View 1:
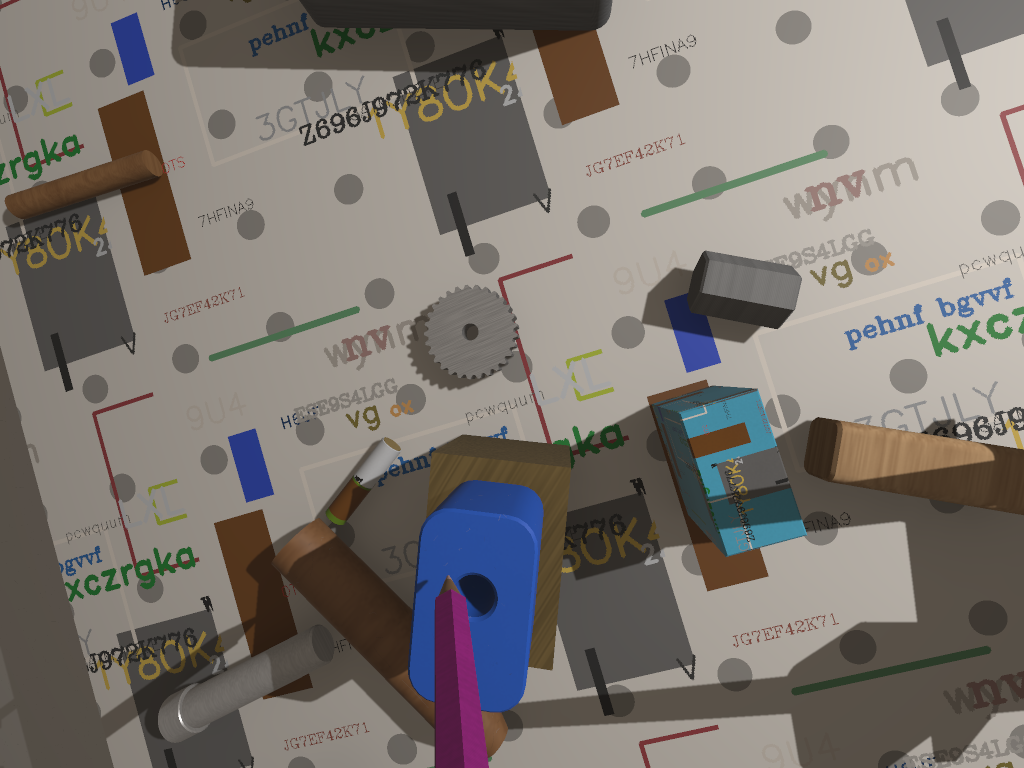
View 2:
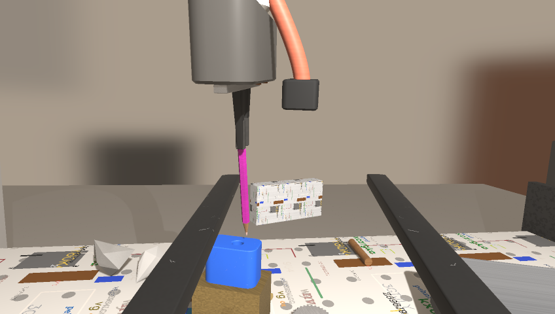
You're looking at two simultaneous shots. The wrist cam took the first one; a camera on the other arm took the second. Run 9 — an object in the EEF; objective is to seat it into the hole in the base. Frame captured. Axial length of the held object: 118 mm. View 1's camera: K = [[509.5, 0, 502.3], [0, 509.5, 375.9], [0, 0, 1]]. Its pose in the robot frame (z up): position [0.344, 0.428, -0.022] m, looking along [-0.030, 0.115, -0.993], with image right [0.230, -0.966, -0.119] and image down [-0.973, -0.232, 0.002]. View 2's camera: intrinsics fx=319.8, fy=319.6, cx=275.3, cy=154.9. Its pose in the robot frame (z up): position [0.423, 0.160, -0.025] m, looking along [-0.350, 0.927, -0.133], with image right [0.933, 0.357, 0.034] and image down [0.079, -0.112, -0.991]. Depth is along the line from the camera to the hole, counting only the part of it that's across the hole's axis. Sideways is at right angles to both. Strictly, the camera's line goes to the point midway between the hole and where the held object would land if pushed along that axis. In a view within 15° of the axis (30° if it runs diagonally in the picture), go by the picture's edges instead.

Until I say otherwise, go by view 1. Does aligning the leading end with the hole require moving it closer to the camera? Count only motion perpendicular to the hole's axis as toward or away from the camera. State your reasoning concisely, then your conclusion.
View 1: leading end at (448, 576), hole at (473, 597)
View 2: leading end at (246, 235), hole at (237, 242)
Let g be the gap along the axis, d the offset away from view 1's camera, and s the offset to the right in view 1
s ≈ -8.3 mm
In view 1 it looks -2.0 mm out along the axis: 0.43 g + 0.9 d + 0.06 s = -2.0
In view 2 it looks 7.4 mm out along the axis: 0.92 g + 0.25 d - 0.3 s = 7.4
Solving: g = 6.7 mm, d = -4.8 mm
=> No
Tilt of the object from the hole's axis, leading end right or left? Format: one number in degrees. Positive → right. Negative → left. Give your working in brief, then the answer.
Leading end at (448, 576)
50 mm back along its center line: (456, 702)
If it were straight, that would be at (378, 698)
The difference has a component of 72.6 px right
At about 6.27 px/mm, that's 72.6 / 6.27 = 11.6 mm
Its tail end leans asin(11.6 / 50) = 13° that way, so its leading end points left
=> -13
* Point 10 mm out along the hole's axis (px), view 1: (466, 614)
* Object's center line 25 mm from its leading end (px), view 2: (245, 214)
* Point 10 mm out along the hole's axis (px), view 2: (237, 233)
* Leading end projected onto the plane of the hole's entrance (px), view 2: (246, 241)
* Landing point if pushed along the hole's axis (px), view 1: (453, 567)
